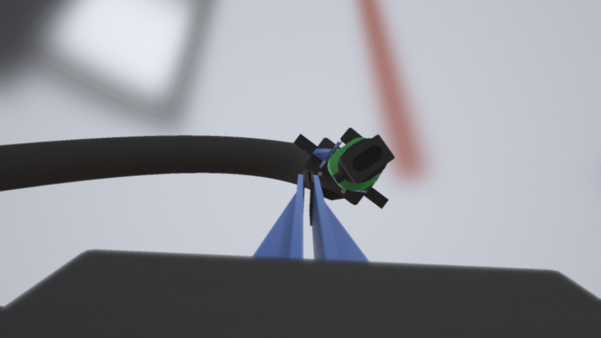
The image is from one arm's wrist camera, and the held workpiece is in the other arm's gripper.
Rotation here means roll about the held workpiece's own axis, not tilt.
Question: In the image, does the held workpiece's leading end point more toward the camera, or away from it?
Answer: Toward
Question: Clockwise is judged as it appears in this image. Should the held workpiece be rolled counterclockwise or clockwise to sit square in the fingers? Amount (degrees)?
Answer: Counterclockwise, 18 degrees
